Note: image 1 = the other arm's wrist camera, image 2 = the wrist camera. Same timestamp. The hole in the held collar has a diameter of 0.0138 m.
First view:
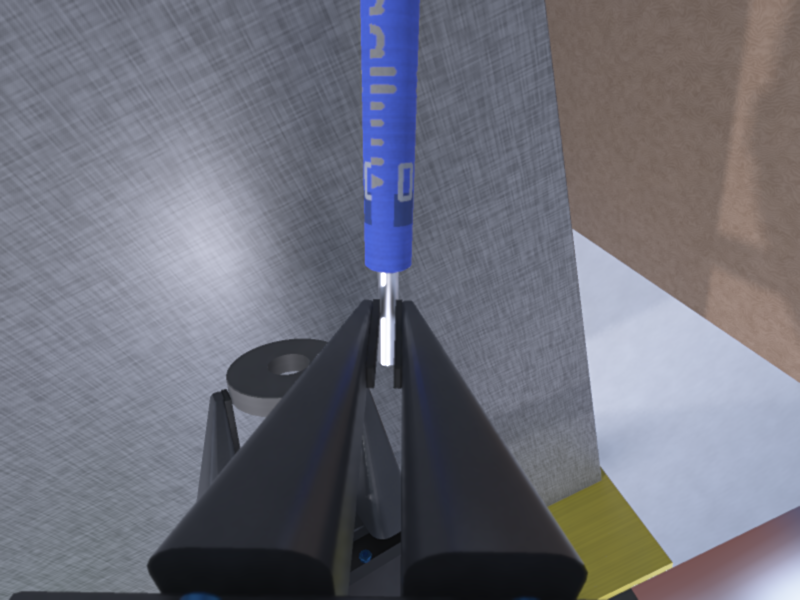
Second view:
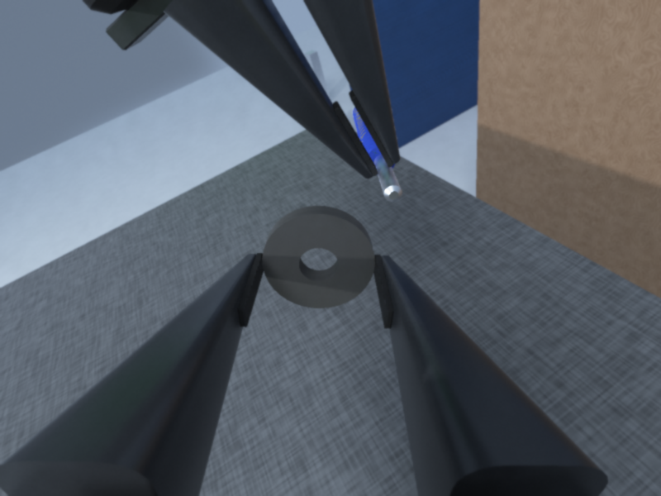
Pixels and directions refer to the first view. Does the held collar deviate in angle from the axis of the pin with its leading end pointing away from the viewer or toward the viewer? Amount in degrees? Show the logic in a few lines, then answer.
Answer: Leading end at (288, 363)
10 mm back along its center line: (291, 389)
If it were straight, that would be at (291, 388)
The difference has a component of 1.2 px toward the viewer
At about 1.77 px/mm, that's 1.2 / 1.77 = 0.7 mm
Its tail end leans asin(0.7 / 10) = 4° that way, so its leading end points away from the viewer
So: 4° away

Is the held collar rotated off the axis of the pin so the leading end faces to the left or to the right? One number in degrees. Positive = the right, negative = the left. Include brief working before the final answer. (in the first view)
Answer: Leading end at (288, 363)
10 mm back along its center line: (291, 389)
If it were straight, that would be at (291, 388)
The difference has a component of 0.6 px to the right
At about 2.99 px/mm, that's 0.6 / 2.99 = 0.2 mm
Its tail end leans asin(0.2 / 10) = 1° that way, so its leading end points to the left
So: -1

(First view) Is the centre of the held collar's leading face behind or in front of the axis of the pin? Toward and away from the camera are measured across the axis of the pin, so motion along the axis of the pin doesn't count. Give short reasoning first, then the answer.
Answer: The first view: leading end at (288, 363), pin at (387, 363)
The second view: leading end at (319, 254), pin at (393, 195)
Let g be the gap along the axis, d the offset away from the first view's camera, and s the offset to the right in the first view
s ≈ -32.0 mm
In the first view it looks 0.2 mm out along the axis: 0.84 g - 0.54 d - 0.08 s = 0.2
In the second view it looks 10.3 mm out along the axis: 0.47 g + 0.88 d + 0.02 s = 10.3
Solving: g = 3.9 mm, d = 10.4 mm
So: behind

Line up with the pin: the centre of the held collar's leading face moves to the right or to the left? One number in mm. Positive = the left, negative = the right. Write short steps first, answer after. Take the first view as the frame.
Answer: Leading end at (288, 363), pin at (387, 363)
Gap along the axis ≈ 3.9 mm
Pushed straight on, it lands at (287, 353)
Its miss has a component of 99.6 px to the left
Scale that way ≈ 3.11 px/mm
Offset = 99.6 / 3.11 = 32.0 mm
So: -32.0
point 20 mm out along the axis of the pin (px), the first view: (387, 413)
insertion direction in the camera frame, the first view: [0.02, -0.91, -0.41]
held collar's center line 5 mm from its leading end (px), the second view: (318, 262)
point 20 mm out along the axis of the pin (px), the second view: (404, 225)
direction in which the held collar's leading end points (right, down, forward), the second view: [0.00, -0.51, 0.86]
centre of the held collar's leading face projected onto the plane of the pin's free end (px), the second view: (319, 248)
